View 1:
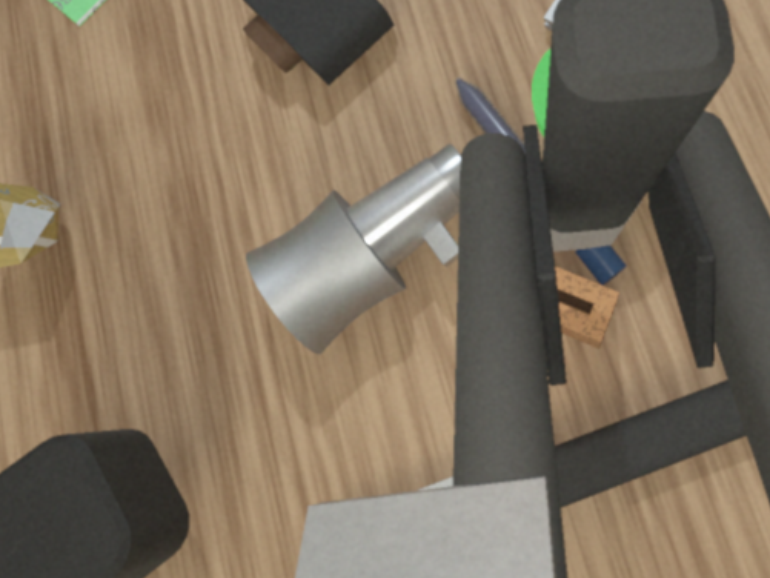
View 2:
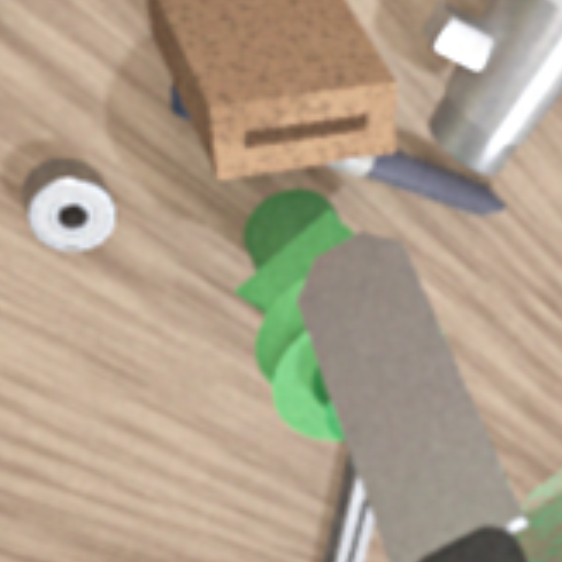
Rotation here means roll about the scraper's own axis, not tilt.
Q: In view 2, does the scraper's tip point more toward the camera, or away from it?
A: away
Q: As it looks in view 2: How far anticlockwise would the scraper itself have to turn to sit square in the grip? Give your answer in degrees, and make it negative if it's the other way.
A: 1.0
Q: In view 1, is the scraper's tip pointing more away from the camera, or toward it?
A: away
